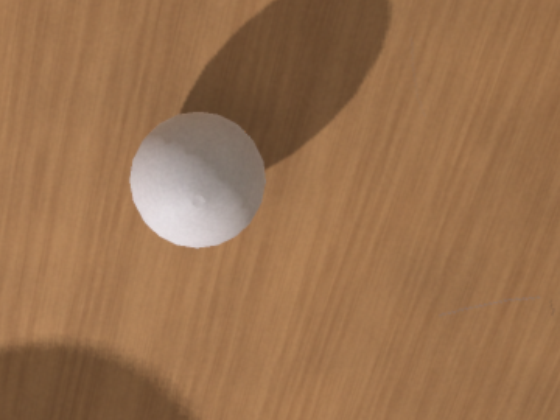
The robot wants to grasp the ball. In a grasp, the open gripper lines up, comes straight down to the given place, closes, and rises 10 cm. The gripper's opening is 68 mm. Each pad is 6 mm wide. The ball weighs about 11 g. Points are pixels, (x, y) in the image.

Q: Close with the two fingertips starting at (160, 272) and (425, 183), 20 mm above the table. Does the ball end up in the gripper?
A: No
